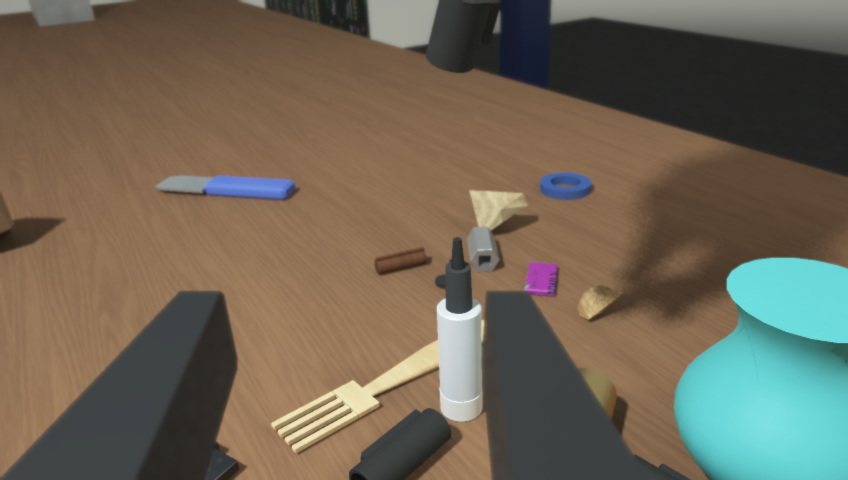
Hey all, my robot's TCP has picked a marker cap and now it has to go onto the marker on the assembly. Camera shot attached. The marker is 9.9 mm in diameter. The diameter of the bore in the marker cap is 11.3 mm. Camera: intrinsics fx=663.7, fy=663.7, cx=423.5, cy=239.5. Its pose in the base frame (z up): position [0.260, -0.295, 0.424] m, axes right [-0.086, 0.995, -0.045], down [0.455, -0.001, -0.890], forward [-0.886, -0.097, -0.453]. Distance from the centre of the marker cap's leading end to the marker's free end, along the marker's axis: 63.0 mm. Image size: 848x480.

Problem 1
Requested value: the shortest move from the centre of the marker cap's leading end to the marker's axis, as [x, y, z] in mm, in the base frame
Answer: [-12.8, 0.3, 0.0]

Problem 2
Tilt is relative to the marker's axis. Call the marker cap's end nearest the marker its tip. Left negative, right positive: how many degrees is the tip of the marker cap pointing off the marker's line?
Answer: -15.9°

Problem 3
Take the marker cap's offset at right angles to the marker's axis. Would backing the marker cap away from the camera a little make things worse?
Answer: No

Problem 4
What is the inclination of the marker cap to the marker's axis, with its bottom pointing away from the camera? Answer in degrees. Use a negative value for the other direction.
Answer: 10.5

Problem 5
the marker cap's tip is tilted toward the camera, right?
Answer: no

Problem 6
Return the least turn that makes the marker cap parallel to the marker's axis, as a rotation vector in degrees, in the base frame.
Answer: [17, -9, 0]

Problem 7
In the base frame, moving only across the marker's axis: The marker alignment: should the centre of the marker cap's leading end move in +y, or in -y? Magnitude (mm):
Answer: 0 mm

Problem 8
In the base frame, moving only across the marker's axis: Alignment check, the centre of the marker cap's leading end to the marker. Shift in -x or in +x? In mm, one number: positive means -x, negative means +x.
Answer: 13

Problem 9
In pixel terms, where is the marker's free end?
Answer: (457, 239)

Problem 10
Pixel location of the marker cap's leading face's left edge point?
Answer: (425, 56)

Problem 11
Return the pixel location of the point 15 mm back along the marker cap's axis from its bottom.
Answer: (463, 10)

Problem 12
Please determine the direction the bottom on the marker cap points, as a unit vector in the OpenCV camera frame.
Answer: [-0.23, 0.77, 0.60]

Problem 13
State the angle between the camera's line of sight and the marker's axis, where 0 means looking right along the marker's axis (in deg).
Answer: 63.0 deg

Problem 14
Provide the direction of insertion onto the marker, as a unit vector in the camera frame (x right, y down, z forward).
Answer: [0.05, 0.89, 0.45]

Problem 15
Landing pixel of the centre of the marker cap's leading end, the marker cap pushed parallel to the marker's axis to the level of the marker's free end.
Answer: (454, 256)
